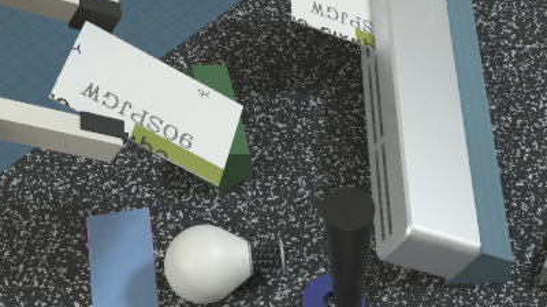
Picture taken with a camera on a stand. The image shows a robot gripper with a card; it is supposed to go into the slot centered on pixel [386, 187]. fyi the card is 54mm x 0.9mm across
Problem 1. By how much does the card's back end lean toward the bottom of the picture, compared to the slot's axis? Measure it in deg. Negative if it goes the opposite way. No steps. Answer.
-11.0

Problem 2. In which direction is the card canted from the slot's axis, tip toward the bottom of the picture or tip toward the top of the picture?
Down

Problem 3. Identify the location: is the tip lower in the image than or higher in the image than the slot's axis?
Lower

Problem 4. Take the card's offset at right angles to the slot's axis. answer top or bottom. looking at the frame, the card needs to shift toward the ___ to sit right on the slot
top

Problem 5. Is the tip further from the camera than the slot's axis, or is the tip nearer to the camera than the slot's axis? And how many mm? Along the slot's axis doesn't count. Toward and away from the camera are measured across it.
Further, 1 mm

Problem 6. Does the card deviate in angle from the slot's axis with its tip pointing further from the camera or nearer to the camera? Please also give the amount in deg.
Nearer, 8.7°

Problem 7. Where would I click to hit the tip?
(231, 145)

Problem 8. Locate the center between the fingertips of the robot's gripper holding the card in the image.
(116, 77)

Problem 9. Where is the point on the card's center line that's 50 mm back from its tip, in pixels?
(137, 95)

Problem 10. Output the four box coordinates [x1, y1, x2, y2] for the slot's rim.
[381, 141, 392, 235]

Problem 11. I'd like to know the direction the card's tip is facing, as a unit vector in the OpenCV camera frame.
[0.84, 0.48, 0.26]

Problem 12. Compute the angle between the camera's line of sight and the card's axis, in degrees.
78.3°

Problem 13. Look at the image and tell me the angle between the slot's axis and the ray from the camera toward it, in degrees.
62.2°

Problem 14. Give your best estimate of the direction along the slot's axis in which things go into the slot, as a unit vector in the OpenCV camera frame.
[0.86, 0.30, 0.42]

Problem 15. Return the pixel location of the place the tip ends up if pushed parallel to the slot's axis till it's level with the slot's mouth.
(384, 191)

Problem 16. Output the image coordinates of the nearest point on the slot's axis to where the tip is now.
(233, 140)
